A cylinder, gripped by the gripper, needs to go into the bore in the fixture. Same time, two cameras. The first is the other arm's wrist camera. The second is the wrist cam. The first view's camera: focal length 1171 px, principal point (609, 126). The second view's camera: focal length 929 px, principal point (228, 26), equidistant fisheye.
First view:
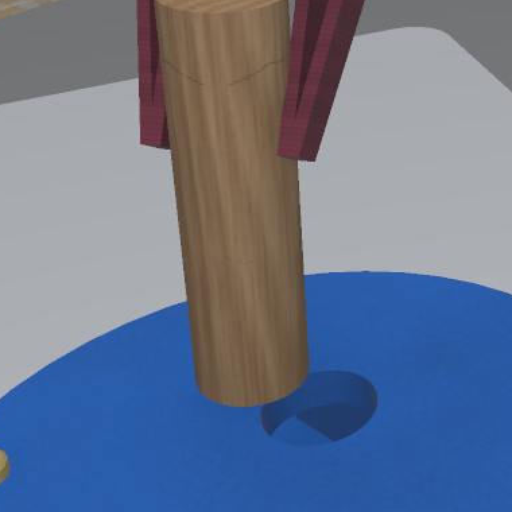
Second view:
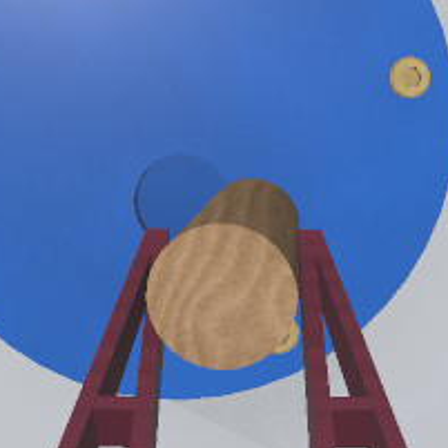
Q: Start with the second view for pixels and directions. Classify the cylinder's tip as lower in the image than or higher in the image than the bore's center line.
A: lower
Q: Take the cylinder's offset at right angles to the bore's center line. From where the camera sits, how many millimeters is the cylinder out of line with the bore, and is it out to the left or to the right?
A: 11 mm, to the right
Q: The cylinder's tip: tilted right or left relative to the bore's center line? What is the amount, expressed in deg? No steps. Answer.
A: right, 4°
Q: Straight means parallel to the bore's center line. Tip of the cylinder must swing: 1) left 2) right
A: 1
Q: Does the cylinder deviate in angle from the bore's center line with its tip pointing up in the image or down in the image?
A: up
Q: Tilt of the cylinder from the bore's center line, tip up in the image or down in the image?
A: up
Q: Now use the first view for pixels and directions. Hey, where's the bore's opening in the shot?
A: (319, 406)
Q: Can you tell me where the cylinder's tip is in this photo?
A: (253, 371)
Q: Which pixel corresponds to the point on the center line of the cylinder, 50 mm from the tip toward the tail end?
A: (225, 38)
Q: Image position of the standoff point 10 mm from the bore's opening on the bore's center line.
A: (310, 347)
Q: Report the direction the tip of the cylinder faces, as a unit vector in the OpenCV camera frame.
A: [-0.06, 0.90, 0.43]
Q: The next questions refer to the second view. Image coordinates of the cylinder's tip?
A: (252, 225)
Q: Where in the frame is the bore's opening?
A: (182, 202)
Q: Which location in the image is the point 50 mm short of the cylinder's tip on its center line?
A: (226, 286)
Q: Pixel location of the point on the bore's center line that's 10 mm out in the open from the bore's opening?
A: (178, 207)
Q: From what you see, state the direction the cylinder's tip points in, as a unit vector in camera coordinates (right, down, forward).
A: [0.08, 0.08, 0.99]
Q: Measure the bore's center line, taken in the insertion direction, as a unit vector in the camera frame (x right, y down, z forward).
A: [0.01, 0.11, 0.99]
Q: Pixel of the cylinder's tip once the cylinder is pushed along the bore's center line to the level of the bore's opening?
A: (251, 224)
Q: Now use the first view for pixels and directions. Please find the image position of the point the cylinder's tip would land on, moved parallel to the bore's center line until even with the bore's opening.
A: (254, 380)
